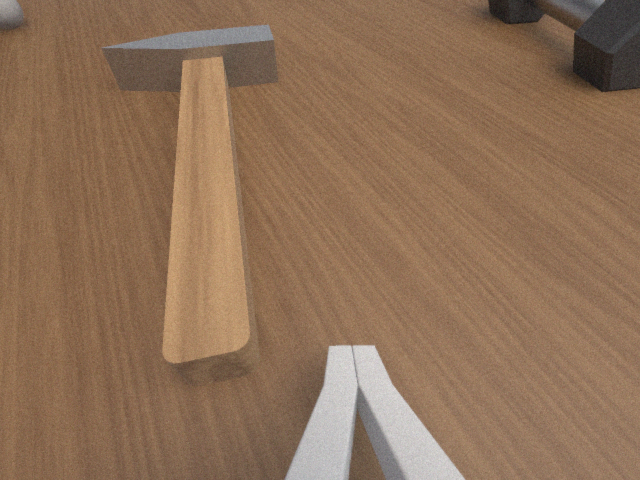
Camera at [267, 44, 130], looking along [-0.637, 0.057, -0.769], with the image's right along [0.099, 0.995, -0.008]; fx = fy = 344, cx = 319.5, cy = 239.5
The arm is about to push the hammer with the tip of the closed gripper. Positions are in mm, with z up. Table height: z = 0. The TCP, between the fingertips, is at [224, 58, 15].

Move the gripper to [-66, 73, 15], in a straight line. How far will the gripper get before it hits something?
All the way
